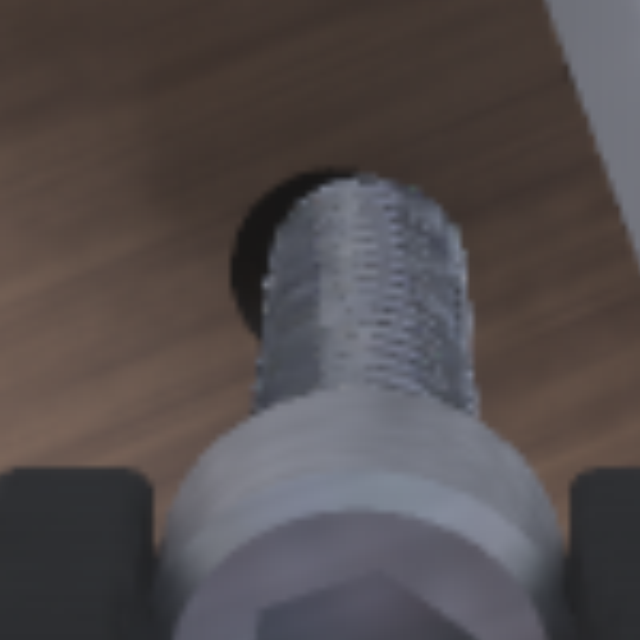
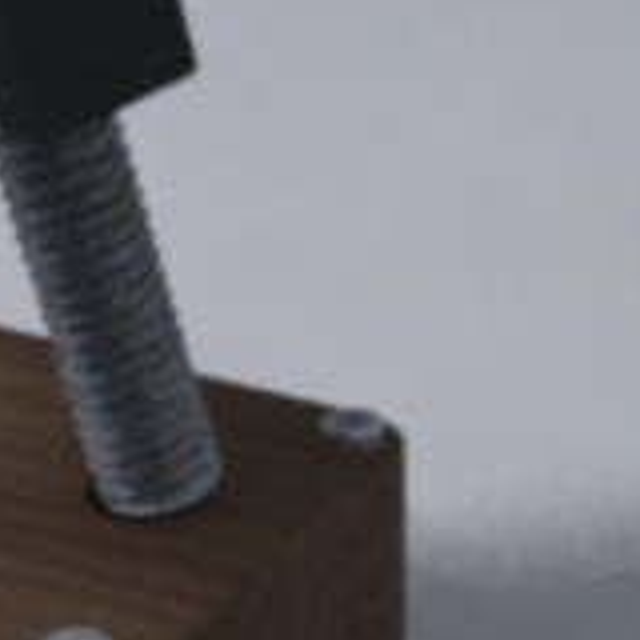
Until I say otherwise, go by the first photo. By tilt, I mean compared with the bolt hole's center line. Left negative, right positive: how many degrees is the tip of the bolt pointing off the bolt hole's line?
6°

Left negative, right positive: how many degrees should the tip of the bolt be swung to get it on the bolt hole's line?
-6°

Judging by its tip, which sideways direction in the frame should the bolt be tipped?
Left

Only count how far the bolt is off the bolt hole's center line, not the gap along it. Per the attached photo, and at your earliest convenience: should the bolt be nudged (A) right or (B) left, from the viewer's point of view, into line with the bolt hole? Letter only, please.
B

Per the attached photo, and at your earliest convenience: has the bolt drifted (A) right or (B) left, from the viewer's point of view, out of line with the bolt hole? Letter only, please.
A

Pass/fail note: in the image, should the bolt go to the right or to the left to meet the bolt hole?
To the left

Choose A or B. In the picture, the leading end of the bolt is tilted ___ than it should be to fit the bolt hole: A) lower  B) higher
B

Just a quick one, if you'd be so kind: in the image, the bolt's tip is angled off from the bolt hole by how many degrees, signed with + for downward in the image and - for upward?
-9°

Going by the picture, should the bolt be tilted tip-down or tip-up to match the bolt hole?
tip-down
